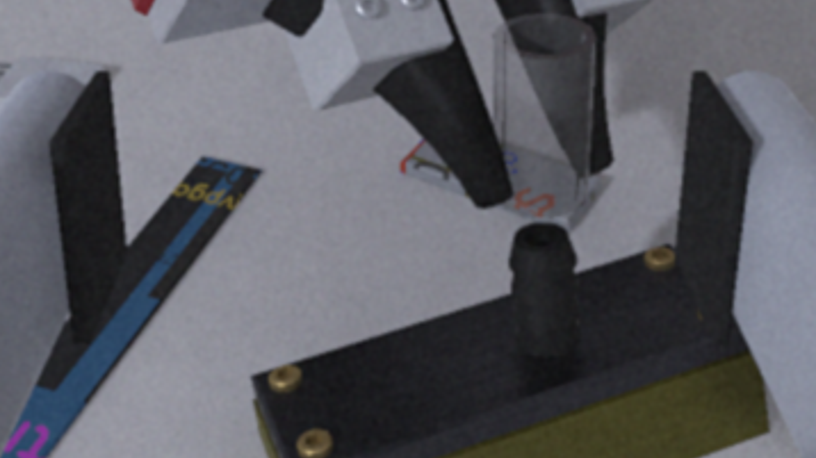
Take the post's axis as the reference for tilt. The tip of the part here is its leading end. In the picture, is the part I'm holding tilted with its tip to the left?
Yes
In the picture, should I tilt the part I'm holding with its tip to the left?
No
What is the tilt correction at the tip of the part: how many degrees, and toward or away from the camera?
2° toward the camera
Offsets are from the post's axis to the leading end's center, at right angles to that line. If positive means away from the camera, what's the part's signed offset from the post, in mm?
-1.6 mm
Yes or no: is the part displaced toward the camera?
Yes
